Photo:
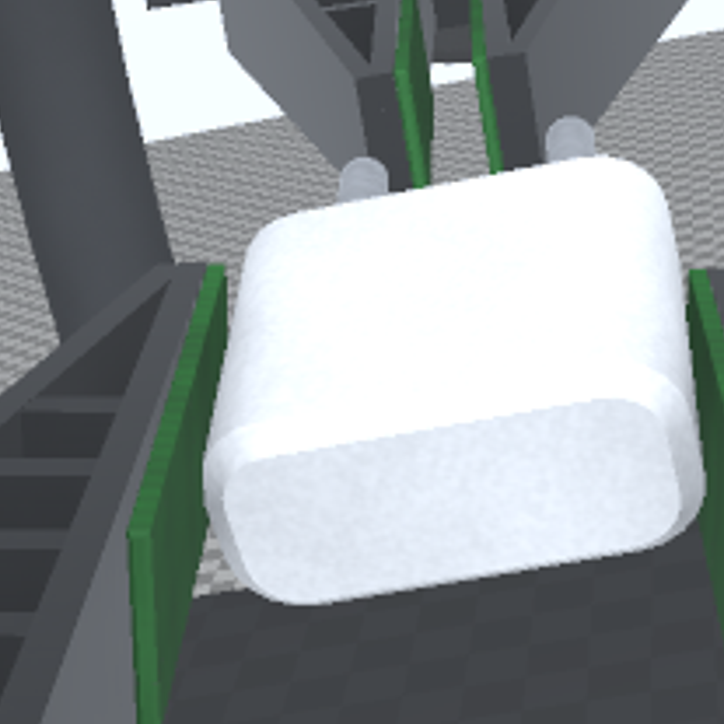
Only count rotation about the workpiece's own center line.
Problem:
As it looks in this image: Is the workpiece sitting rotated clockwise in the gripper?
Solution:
no
